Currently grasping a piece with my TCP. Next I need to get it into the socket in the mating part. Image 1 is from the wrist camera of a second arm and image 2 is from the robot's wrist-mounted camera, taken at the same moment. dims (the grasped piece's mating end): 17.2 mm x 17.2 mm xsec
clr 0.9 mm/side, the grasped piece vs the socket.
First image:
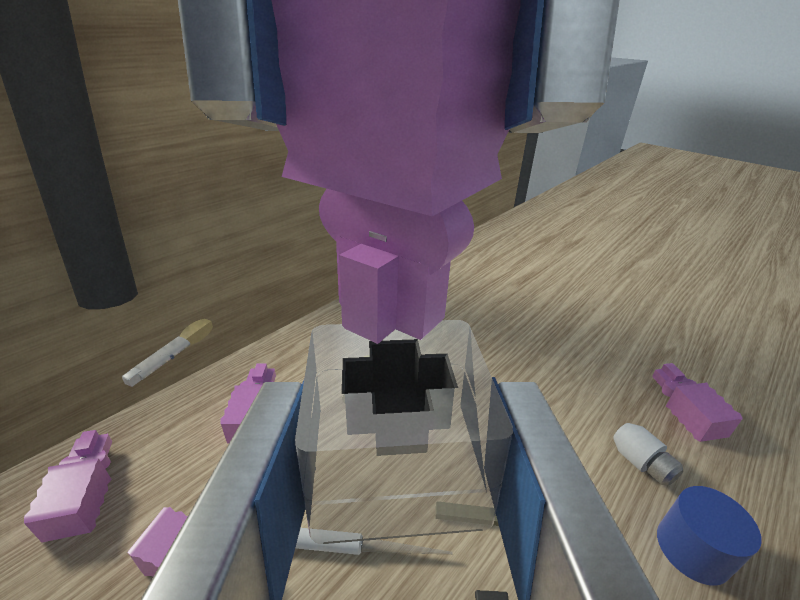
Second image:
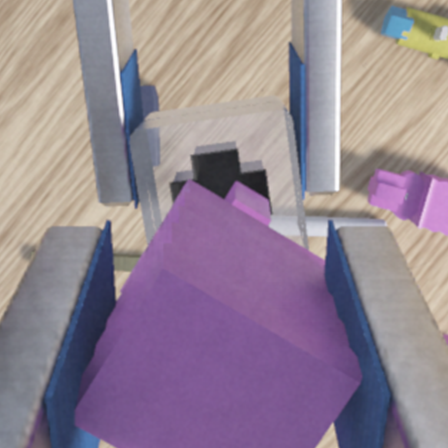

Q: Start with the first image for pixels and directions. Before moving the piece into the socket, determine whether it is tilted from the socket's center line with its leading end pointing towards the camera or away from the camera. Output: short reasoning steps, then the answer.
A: If it were straight, the piece would be seen about 58° from end-on
It's seen about 57° from end-on
Its rear end leans 58 - 57 = 1° towards the camera, so its leading end points away from the camera
=> away
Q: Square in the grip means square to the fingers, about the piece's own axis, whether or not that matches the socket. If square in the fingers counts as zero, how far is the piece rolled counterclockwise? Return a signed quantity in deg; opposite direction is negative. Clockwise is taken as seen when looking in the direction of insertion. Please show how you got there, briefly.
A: Across its leading end, its midline runs from (353, 298) to (431, 330)
Square in the fingers, that would run from (343, 310) to (438, 316)
So it's rolled about 31° clockwise
=> -31
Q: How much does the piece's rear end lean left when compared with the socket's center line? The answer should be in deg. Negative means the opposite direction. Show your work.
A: Leading end at (390, 313)
30 mm back along its center line: (396, 129)
If it were straight, that would be at (391, 128)
The difference has a component of 4.3 px right
At about 7.32 px/mm, that's 4.3 / 7.32 = 0.6 mm
Its rear end leans asin(0.6 / 30) = 1° that way, so its leading end points left
=> -1
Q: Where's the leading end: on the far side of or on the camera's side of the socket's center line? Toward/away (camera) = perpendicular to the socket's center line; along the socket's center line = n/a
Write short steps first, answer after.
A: The first image: leading end at (390, 313), socket at (397, 372)
The second image: leading end at (228, 227), socket at (221, 198)
Let g be the gap along the axis, d the offset away from the first image's camera, and s the offset to the right in the first image
s ≈ -1.4 mm
In the first image it looks 10.0 mm out along the axis: 0.77 g + 0.64 d + 0.01 s = 10.0
In the second image it looks 5.3 mm out along the axis: 0.29 g + 0.95 d + 0.11 s = 5.3
Solving: g = 11.0 mm, d = 2.4 mm
=> far side
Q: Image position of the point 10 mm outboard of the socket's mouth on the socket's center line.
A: (398, 326)
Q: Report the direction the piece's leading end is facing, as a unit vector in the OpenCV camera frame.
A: [-0.04, 0.85, 0.52]
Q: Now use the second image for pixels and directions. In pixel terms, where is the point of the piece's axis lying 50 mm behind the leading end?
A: (215, 375)
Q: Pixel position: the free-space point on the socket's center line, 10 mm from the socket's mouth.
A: (220, 214)
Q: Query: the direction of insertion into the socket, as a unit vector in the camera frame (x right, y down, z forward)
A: [-0.02, -0.15, 0.99]
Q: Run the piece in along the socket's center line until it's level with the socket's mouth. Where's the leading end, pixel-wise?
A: (228, 209)
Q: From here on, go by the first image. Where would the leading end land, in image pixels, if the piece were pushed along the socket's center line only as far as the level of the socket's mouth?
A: (390, 364)
